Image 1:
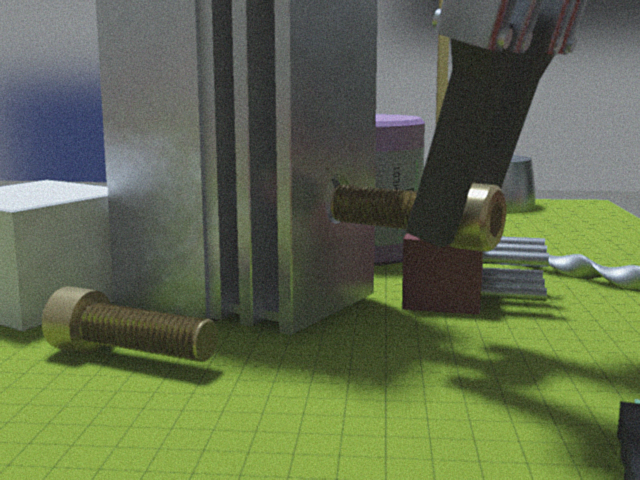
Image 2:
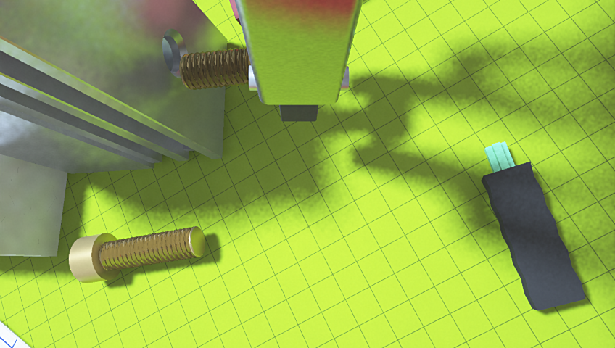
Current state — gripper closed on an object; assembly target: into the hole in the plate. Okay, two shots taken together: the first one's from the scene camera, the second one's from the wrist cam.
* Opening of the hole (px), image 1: x=338, y=198
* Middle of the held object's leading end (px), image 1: x=339, y=203
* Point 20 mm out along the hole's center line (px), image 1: x=393, y=203
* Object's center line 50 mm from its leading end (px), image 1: x=493, y=218
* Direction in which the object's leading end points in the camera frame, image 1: [-0.84, -0.12, 0.54]
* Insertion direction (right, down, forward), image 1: [-0.84, -0.11, 0.52]
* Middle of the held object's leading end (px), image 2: x=187, y=72
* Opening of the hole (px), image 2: x=176, y=53
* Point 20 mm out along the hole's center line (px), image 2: x=230, y=46
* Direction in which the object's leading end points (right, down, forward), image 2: [-0.96, 0.04, 0.26]
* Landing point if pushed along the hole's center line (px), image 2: x=174, y=73
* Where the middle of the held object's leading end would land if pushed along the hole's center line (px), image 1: x=326, y=201
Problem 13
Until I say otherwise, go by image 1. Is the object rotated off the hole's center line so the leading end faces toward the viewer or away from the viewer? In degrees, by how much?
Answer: Away, 0.8 deg
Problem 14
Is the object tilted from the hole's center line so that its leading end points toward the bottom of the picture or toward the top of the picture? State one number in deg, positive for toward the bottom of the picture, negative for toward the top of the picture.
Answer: -0.2
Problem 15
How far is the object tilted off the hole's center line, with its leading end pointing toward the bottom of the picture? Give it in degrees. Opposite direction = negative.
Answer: -0.2
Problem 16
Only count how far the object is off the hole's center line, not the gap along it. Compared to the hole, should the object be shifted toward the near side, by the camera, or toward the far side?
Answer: Toward the far side, 7.2 mm.
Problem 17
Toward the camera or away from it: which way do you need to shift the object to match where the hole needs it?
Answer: Away
